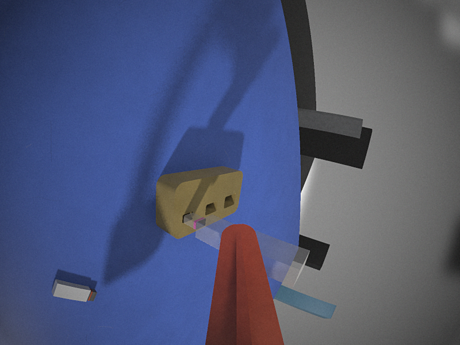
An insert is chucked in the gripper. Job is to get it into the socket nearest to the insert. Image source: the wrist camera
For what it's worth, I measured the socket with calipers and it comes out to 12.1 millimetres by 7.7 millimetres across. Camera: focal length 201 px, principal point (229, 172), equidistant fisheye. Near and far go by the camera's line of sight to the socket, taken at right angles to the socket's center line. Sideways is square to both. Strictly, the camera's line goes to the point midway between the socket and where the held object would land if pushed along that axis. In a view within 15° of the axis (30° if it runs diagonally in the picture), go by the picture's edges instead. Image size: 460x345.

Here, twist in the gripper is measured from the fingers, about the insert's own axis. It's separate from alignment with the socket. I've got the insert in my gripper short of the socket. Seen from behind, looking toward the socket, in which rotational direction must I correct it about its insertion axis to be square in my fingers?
Counter-clockwise
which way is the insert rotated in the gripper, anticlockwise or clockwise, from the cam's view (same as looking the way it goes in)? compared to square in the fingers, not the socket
clockwise
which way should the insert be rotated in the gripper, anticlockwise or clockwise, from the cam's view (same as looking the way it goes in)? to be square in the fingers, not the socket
anticlockwise
